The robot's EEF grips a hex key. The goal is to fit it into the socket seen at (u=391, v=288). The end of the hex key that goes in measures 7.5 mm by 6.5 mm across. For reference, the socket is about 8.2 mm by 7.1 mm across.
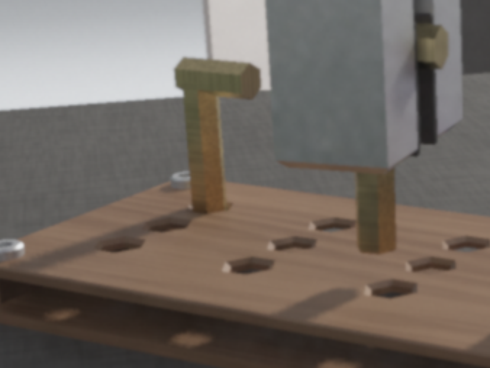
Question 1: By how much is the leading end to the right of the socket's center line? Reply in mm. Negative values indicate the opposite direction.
-2.2

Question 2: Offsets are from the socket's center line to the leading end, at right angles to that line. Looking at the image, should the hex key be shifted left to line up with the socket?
No

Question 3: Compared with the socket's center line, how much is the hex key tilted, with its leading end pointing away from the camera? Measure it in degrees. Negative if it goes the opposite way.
-1

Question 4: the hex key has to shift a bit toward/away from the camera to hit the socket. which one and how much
toward, 6.6 mm

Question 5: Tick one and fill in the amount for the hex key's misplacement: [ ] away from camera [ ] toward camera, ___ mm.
Away from camera, 6.6 mm
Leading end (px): (376, 249)
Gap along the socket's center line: 5.0 mm
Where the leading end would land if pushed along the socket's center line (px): (377, 276)
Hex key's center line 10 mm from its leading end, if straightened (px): (374, 194)
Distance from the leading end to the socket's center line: 7.0 mm
